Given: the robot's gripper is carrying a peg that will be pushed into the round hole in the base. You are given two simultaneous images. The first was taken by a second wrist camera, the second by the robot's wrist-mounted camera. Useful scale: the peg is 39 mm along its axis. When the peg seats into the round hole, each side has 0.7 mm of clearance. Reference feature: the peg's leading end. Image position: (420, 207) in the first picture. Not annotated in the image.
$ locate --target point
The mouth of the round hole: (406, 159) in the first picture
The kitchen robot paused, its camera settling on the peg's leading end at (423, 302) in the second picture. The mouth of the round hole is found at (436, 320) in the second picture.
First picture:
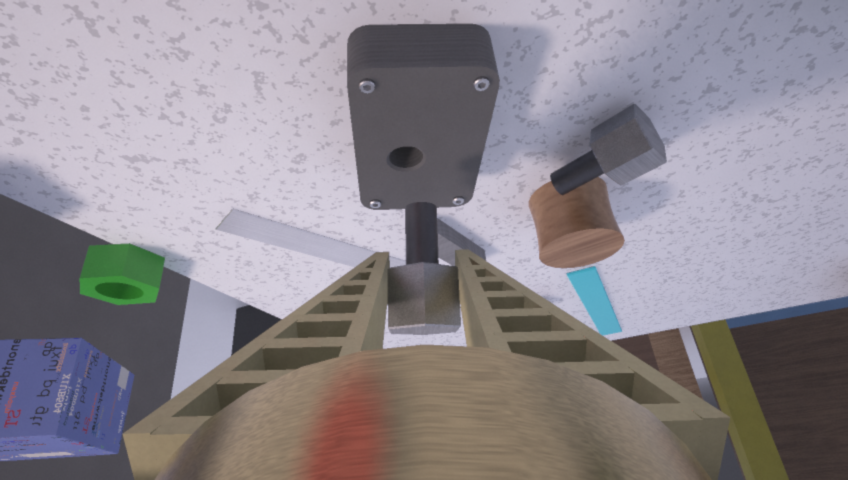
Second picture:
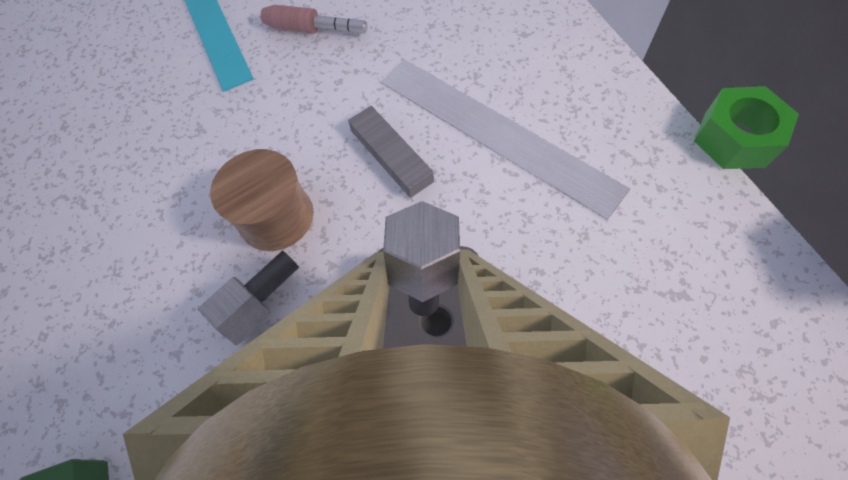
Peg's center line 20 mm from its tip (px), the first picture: (422, 269)
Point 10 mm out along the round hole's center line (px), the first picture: (408, 183)
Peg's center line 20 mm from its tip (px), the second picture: (422, 269)
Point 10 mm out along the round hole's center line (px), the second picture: (435, 312)
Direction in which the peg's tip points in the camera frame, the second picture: [0.01, 0.60, 0.80]
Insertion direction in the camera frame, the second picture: [0.06, 0.42, 0.90]
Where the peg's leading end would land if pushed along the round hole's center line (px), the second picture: (426, 318)
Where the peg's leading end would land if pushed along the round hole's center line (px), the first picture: (416, 160)
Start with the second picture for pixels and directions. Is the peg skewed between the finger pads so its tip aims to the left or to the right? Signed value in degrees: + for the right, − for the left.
0
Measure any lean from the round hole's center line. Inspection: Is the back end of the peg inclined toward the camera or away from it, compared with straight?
The back end is inclined 11° away from the camera.
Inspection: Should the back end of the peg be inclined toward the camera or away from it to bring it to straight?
The back end should be inclined 11° toward the camera.
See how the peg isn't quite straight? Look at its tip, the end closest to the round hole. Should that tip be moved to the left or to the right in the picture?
Right
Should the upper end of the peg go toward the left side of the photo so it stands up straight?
Yes
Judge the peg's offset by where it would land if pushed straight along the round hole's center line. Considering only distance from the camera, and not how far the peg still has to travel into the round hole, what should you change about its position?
Move it closer to the camera
